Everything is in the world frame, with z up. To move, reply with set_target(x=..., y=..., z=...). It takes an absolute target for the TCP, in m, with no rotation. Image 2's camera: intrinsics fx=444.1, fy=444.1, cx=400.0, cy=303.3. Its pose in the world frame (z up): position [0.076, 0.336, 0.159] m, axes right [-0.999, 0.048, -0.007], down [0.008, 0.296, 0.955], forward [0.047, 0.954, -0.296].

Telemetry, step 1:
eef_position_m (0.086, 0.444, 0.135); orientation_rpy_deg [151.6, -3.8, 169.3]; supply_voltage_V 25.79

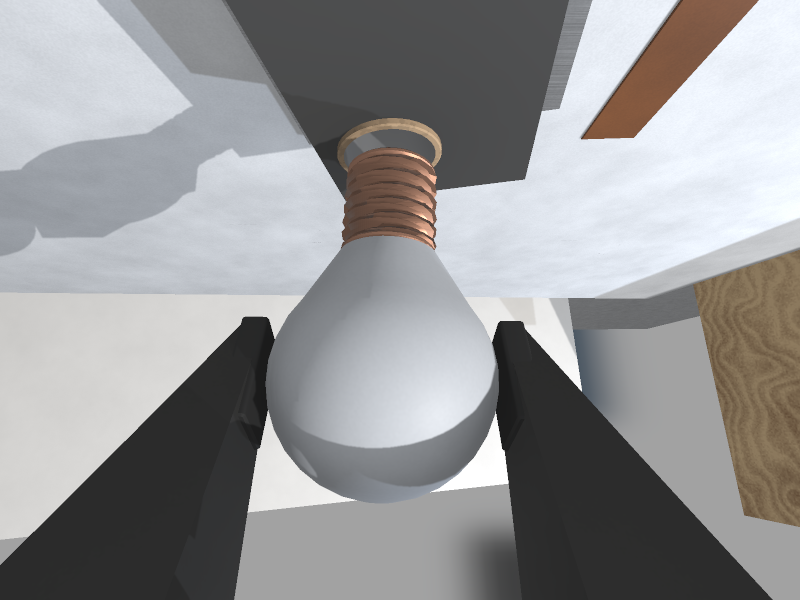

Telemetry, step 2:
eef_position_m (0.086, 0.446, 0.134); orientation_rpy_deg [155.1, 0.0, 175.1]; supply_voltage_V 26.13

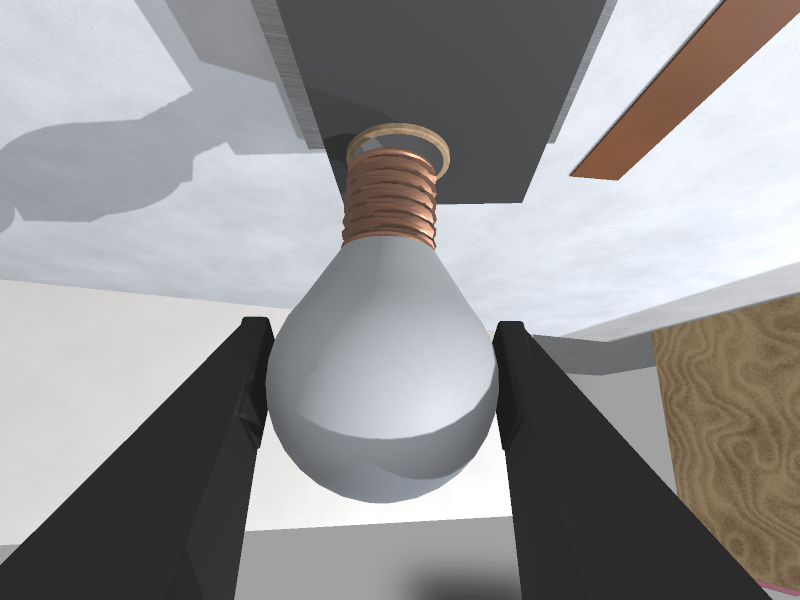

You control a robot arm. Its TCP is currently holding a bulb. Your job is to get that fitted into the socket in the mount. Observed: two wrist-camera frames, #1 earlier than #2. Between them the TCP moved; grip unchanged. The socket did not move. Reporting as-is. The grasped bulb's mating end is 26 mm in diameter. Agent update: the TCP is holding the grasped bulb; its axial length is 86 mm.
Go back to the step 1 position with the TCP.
set_target(x=0.086, y=0.444, z=0.135)

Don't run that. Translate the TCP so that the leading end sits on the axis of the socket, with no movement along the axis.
set_target(x=0.084, y=0.451, z=0.134)

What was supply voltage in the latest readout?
26.13 V
